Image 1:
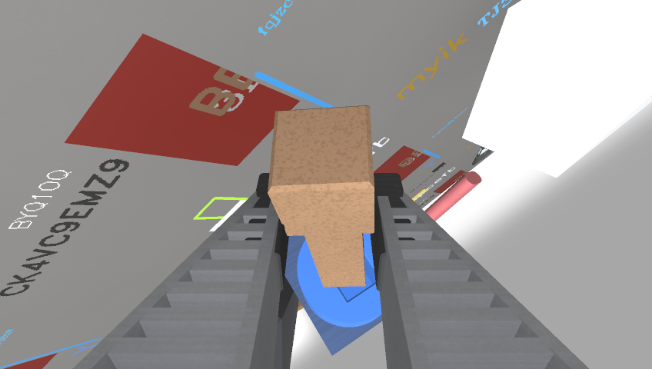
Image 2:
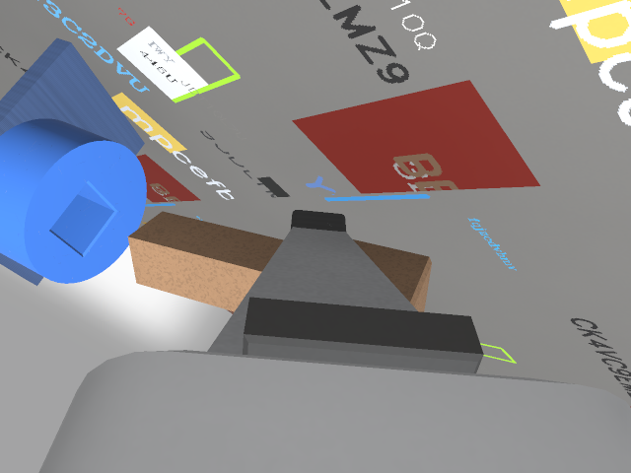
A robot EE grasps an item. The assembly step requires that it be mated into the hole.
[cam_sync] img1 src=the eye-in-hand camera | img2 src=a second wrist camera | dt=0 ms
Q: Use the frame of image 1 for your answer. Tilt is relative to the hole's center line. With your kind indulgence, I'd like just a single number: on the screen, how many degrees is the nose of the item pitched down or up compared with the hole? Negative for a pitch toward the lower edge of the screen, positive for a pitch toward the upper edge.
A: -7°
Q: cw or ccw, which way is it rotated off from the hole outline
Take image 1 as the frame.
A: cw
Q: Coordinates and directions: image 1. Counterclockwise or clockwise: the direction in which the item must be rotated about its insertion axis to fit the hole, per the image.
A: counterclockwise
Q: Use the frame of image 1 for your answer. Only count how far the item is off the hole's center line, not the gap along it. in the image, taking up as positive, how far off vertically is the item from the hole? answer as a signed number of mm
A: -3.7 mm
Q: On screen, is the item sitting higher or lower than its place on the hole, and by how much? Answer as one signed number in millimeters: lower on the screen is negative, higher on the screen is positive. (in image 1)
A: -3.7 mm
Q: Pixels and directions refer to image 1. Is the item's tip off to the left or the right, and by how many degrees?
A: The right, 6°
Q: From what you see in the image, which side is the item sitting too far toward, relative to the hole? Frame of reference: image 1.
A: The left
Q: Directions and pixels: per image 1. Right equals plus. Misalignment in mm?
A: -5.2 mm
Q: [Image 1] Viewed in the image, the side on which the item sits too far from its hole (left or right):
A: Left
